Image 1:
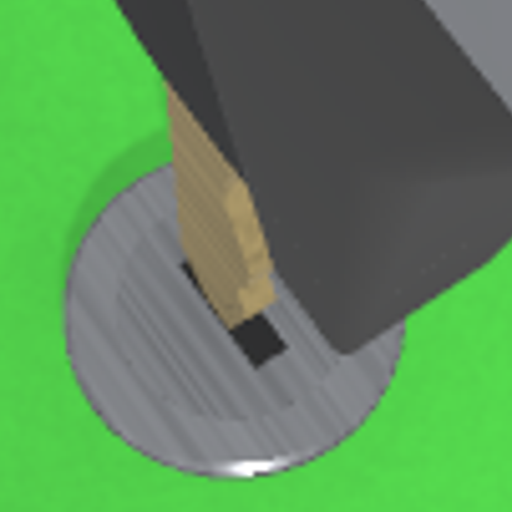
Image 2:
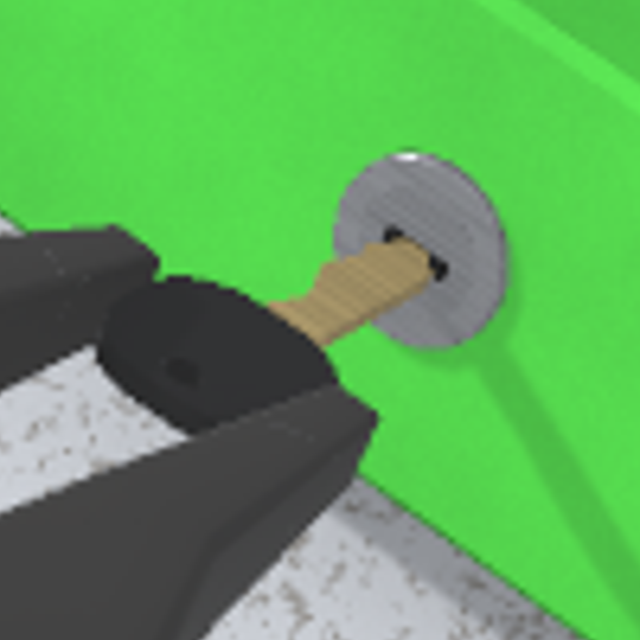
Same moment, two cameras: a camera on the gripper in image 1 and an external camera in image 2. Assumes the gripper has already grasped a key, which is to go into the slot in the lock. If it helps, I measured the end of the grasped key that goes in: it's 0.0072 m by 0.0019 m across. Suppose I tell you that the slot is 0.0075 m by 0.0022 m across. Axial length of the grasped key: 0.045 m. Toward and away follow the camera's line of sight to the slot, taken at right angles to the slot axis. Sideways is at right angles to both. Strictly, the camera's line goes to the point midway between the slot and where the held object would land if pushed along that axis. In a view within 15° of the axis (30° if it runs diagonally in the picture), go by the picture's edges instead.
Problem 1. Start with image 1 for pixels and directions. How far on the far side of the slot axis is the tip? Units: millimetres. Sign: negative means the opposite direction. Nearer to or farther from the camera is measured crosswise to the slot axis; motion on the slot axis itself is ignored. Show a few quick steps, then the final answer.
Image 1: tip at (233, 305), slot at (233, 306)
Image 2: tip at (414, 253), slot at (415, 253)
Let g be the gap along the axis, d the offset away from image 1's camera, and s the offset to the right in image 1
s ≈ 0.0 mm
In image 1 it looks 0.0 mm out along the axis: 0.33 g + 0.94 d = 0.0
In image 2 it looks 0.1 mm out along the axis: 0.58 g - 0.08 d + 0.81 s = 0.1
Solving: g = 0.2 mm, d = -0.1 mm
Answer: -0.1
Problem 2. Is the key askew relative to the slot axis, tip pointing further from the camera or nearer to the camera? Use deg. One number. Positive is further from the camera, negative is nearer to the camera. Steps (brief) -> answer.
If it were straight, the key would be seen about 19° from end-on
It's seen about 22° from end-on
Its back end leans 22 - 19 = 3° further from the camera, so its tip points nearer to the camera
Answer: -3
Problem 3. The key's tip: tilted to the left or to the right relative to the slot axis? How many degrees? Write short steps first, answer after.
Tip at (233, 305)
20 mm back along its center line: (225, 150)
If it were straight, that would be at (221, 169)
The difference has a component of 5.2 px to the right
At about 20.75 px/mm, that's 5.2 / 20.75 = 0.3 mm
Its back end leans asin(0.3 / 20) = 1° that way, so its tip points to the left
Answer: 1° left
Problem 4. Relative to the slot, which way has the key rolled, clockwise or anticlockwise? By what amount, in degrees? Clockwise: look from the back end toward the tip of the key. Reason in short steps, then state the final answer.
Across its tip, its midline runs from (218, 315) to (247, 296)
Matched to the slot, that would run from (218, 315) to (247, 296)
So it's rolled about 0°
Answer: 0°
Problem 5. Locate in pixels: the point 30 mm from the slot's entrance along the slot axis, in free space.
(215, 85)
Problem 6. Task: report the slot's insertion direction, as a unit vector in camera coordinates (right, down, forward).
[0.03, 0.31, 0.95]
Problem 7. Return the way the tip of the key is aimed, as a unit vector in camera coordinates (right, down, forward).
[0.02, 0.35, 0.94]
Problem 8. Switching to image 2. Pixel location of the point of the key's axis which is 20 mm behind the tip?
(303, 315)
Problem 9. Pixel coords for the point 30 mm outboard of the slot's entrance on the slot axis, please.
(242, 332)
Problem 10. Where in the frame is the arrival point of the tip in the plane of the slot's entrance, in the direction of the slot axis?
(415, 252)
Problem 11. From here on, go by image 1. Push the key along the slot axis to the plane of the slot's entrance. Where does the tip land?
(233, 307)
